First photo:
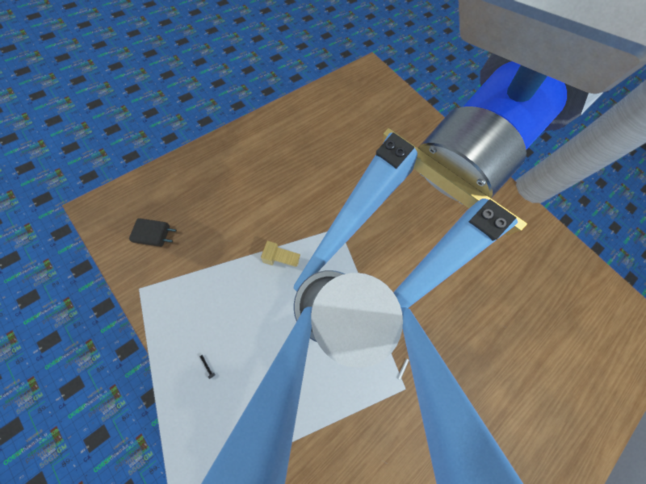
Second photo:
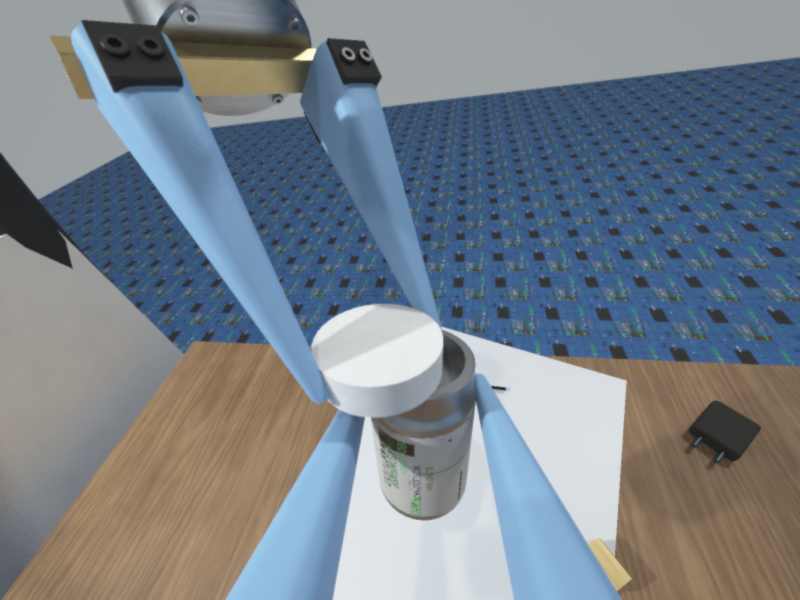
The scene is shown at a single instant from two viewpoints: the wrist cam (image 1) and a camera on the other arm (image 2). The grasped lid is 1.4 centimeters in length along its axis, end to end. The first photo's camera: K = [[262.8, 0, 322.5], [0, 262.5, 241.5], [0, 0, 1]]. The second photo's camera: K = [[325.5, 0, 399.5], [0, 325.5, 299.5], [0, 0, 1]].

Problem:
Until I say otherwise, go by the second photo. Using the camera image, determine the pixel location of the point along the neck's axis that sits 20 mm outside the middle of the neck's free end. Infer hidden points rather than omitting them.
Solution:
(420, 316)
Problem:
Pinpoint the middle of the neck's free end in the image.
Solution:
(420, 357)
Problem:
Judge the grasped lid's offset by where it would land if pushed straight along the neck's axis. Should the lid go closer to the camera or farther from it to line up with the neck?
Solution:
Farther
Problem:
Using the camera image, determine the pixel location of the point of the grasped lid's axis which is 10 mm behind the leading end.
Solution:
(378, 347)
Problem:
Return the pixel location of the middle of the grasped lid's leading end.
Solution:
(380, 367)
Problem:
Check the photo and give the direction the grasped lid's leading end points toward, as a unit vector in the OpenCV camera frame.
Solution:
[0.04, 0.86, 0.52]
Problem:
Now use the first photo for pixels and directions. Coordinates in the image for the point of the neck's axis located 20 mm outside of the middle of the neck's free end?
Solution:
(324, 305)
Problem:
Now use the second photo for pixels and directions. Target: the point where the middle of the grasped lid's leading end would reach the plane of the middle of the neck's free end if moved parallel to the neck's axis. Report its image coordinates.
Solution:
(380, 368)
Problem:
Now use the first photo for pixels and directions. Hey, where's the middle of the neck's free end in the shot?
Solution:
(328, 306)
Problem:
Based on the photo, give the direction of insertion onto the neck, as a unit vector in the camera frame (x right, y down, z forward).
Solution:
[0.12, 0.24, 0.96]
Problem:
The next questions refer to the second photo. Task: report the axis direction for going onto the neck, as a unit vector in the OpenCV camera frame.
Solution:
[0.04, 0.85, 0.52]
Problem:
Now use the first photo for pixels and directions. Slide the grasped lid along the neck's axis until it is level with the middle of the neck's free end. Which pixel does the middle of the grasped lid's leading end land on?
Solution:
(356, 317)
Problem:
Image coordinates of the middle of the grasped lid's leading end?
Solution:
(356, 317)
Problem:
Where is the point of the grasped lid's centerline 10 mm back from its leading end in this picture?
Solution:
(355, 318)
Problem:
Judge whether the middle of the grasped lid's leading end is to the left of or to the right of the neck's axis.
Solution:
Right
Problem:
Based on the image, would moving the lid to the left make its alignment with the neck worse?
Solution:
No
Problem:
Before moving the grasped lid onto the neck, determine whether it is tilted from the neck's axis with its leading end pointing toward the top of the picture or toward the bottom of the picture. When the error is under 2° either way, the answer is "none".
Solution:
none
